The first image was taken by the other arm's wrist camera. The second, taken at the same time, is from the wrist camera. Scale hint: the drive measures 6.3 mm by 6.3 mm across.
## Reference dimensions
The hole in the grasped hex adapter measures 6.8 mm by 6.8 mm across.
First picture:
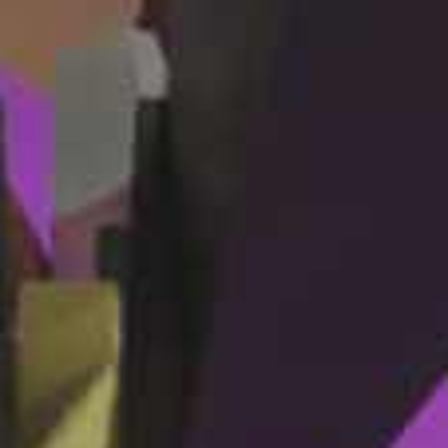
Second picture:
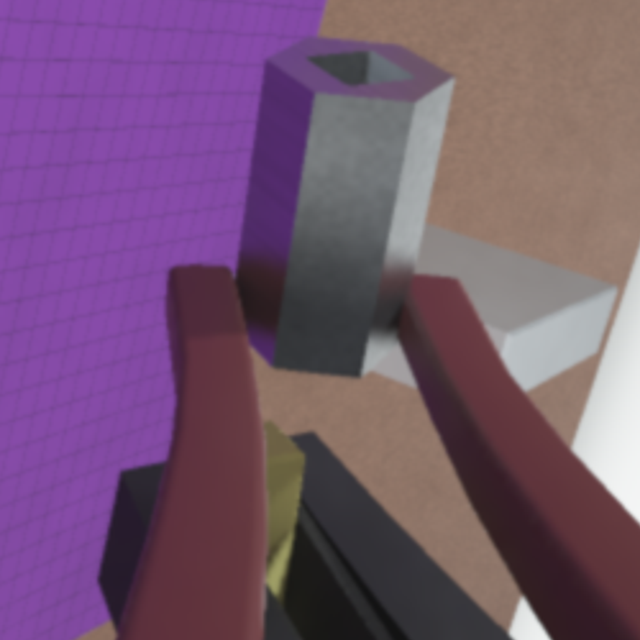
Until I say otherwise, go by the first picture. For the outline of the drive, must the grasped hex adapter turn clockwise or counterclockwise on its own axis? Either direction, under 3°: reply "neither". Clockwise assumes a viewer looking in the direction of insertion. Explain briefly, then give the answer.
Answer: Across its leading end, its midline runs from [50, 259] to [229, 265]
Matched to the drive, that would run from [50, 260] to [229, 264]
So it's rolled about 1° counterclockwise
=> neither
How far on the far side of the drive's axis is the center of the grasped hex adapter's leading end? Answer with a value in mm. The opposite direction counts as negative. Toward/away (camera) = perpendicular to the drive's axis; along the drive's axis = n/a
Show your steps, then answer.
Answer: The first picture: leading end at [140, 261], drive at [68, 314]
The second picture: leading end at [312, 335], drive at [260, 440]
Let g be the gap along the axis, d the offset away from the first picture's camera, and s the offset to the right in the first picture
s ≈ 5.3 mm
In the first picture it looks 4.2 mm out along the axis: 0.6 g - 0.8 d + 0.05 s = 4.2
In the second picture it looks 10.2 mm out along the axis: 0.83 g + 0.47 d + 0.28 s = 10.2
Solving: g = 9.3 mm, d = 2.1 mm
=> 2.1
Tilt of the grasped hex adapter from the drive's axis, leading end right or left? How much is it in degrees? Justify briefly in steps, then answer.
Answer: Leading end at [140, 261]
20 mm back along its center line: [130, 130]
If it were straight, that would be at [130, 138]
The difference has a component of 0.2 px right
At about 11.32 px/mm, that's 0.2 / 11.32 = 0.0 mm
Its rear end leans asin(0.0 / 20) = 0° that way
=> 0°
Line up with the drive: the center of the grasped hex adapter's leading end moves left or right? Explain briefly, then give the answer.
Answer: Leading end at [140, 261], drive at [68, 314]
Gap along the axis ≈ 9.2 mm
Pushed straight on, it lands at [146, 336]
Its miss has a component of 77.3 px right
Scale that way ≈ 14.62 px/mm
Offset = 77.3 / 14.62 = 5.3 mm
=> Left
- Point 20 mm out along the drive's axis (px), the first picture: [69, 170]
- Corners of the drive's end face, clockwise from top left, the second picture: [220, 430], [270, 420], [300, 451], [249, 461]
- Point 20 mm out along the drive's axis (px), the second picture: [285, 247]
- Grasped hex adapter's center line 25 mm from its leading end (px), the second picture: [357, 81]
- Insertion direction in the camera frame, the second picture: [-0.03, 0.89, 0.45]
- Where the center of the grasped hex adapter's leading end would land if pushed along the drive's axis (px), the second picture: [300, 420]
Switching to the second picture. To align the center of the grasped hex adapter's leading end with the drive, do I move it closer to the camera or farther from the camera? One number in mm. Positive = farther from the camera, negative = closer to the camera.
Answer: -4.6
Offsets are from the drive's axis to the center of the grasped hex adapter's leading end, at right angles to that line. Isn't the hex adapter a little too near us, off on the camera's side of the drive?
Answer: No
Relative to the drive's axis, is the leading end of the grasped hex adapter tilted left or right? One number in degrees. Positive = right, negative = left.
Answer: -1
